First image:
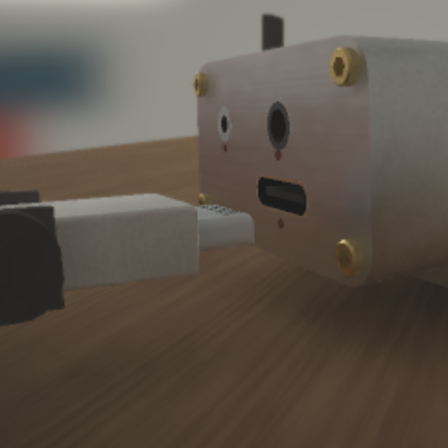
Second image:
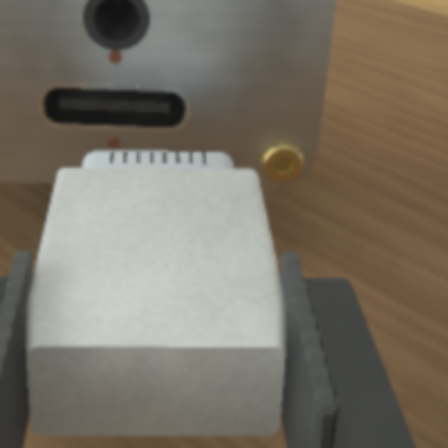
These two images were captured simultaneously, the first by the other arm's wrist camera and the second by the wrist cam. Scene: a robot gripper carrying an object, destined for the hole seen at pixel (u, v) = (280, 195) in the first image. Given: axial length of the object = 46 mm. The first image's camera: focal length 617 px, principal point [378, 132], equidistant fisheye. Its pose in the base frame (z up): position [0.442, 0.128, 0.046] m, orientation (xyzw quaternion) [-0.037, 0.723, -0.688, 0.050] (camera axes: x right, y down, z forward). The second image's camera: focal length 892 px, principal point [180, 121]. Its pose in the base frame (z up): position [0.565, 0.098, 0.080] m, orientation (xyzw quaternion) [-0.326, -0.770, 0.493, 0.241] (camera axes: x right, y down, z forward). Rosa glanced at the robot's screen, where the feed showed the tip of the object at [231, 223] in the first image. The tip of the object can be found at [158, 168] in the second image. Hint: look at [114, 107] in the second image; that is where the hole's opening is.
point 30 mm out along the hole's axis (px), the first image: [136, 209]
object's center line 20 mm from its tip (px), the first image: [126, 235]
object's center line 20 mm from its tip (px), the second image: [157, 243]
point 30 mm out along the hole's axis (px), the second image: [102, 203]
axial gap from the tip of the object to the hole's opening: 13.8 mm
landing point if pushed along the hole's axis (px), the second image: [158, 128]
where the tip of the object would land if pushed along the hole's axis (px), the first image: [296, 214]

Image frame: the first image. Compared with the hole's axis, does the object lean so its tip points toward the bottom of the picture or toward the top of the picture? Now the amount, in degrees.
0°

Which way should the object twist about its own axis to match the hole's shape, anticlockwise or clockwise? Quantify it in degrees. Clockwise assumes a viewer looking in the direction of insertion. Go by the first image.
2° clockwise

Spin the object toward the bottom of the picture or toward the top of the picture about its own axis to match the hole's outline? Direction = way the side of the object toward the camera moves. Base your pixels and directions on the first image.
down

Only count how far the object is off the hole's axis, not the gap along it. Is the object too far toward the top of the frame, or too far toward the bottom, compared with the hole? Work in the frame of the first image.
Too far toward the bottom

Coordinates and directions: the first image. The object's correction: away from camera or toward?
Away from the camera.

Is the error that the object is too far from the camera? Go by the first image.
No

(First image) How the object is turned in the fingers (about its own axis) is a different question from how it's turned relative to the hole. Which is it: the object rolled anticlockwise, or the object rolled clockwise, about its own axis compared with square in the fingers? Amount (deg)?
0°
